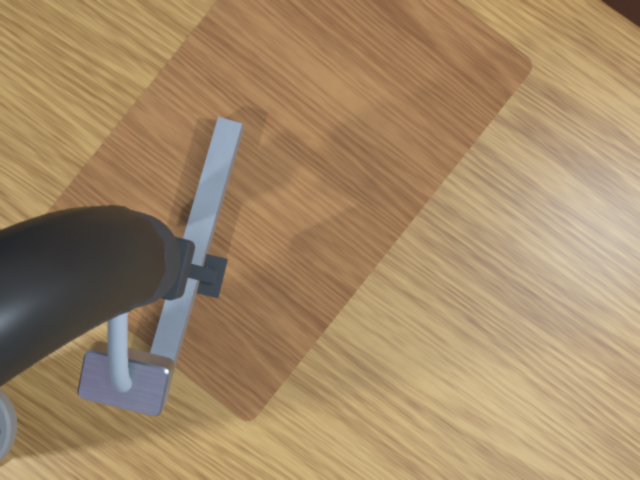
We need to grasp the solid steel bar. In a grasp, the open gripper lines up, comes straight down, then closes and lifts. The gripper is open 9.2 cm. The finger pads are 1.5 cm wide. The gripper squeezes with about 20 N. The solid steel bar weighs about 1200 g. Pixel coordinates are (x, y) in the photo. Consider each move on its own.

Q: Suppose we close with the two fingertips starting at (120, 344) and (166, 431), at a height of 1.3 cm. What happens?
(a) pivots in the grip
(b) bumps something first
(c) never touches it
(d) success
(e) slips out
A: e

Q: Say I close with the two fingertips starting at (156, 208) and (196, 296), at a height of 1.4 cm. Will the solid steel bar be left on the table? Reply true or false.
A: true

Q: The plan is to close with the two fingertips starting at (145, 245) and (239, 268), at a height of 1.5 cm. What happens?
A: It's held firmly, and lifts cleanly.

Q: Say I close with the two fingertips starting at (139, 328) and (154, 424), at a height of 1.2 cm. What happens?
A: It slips out as the fingers close.

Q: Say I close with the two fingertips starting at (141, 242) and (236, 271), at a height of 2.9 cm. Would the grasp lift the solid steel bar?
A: No

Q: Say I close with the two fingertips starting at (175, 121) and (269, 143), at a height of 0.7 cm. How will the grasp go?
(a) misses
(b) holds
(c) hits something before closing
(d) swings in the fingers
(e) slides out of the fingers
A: d
